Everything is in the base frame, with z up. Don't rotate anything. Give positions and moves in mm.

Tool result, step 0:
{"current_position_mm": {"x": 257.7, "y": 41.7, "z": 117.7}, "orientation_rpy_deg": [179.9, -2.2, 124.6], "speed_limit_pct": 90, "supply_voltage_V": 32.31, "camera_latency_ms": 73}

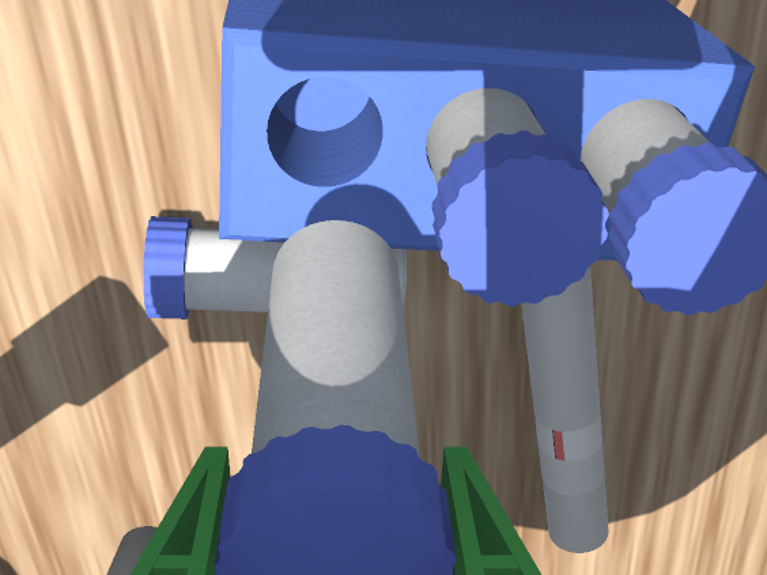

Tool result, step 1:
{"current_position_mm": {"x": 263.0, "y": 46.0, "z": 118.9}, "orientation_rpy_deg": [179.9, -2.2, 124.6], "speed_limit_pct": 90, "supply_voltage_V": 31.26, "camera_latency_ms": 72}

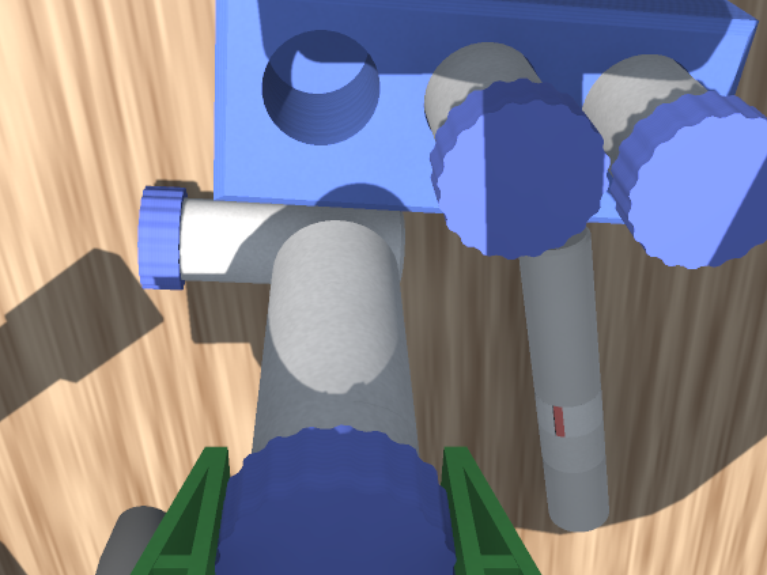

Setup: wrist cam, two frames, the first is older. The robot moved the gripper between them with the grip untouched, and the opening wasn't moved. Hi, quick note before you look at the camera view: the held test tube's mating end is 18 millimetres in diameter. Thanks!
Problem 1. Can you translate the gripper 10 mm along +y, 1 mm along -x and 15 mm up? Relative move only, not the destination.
{"x": -1.0, "y": 10.0, "z": 15.0}
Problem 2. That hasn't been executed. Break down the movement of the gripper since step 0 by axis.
{"x": 5.3, "y": 4.3, "z": 1.2}
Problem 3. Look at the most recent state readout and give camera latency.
72 ms
